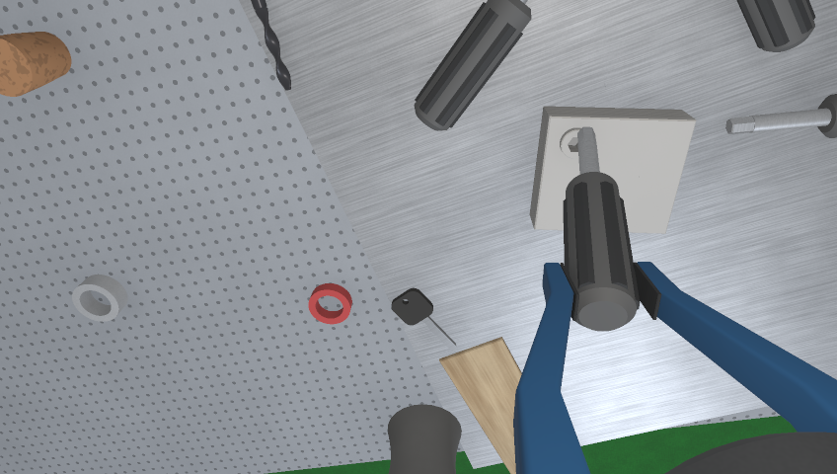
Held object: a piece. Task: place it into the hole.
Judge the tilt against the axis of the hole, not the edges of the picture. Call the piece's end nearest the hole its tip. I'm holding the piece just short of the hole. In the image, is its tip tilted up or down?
Up
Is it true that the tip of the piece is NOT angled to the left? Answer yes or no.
yes
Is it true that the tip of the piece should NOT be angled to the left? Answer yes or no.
no
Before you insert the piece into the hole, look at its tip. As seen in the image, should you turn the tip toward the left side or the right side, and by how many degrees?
The left side, 8 degrees
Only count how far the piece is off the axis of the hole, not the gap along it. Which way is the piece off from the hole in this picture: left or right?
right
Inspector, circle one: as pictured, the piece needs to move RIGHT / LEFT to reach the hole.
Left
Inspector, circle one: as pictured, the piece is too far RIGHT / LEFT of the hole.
Right
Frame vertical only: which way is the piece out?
Toward the top
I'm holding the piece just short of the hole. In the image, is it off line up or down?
up
